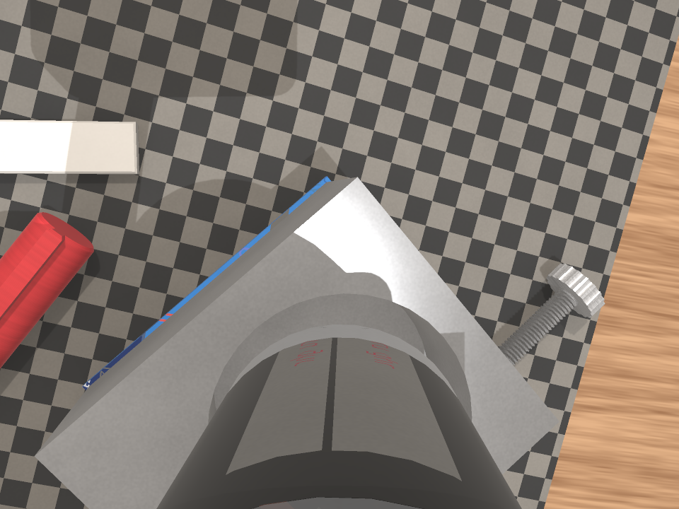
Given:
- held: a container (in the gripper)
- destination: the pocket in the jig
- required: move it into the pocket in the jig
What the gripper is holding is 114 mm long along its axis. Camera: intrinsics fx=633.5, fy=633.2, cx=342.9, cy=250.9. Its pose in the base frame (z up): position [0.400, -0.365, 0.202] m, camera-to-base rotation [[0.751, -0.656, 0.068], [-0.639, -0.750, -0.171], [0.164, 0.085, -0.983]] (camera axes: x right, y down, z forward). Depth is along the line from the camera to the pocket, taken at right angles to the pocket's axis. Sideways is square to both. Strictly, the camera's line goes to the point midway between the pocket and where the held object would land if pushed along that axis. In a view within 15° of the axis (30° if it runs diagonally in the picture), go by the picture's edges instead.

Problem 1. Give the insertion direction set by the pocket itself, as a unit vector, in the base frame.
[0.00, 0.00, -1.00]
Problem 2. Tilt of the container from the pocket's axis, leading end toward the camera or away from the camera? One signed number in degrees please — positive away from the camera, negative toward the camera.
+4
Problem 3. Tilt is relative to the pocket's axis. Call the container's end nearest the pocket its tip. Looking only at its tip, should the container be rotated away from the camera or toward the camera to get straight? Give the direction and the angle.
Toward the camera, 4°
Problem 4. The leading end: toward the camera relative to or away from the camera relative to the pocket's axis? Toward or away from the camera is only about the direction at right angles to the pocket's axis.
Toward
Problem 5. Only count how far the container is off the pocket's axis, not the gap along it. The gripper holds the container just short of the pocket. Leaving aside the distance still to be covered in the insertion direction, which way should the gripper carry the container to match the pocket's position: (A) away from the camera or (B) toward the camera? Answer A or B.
A
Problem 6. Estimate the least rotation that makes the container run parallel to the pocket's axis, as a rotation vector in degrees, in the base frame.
[7, 7, 0]
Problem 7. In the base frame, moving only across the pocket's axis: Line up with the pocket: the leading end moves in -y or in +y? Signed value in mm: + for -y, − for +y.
+2
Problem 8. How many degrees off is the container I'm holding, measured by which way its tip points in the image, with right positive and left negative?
9°
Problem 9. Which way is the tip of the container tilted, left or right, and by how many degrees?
Right, 9 degrees
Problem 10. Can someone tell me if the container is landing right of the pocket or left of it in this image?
It's landing left of it.
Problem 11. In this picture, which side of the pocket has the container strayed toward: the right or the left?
It has strayed toward the left.
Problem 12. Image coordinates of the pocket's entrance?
[344, 426]
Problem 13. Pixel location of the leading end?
[341, 445]
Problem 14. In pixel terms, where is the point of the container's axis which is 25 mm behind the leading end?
[340, 498]
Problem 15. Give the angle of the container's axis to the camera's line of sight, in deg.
22°
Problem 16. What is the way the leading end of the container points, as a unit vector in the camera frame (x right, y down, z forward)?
[0.00, -0.08, 1.00]
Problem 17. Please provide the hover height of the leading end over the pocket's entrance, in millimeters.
12 mm
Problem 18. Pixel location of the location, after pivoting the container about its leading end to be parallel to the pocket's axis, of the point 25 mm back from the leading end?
[363, 498]
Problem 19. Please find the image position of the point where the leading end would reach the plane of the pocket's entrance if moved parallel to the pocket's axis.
[333, 426]
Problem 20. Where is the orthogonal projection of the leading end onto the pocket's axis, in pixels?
[353, 445]
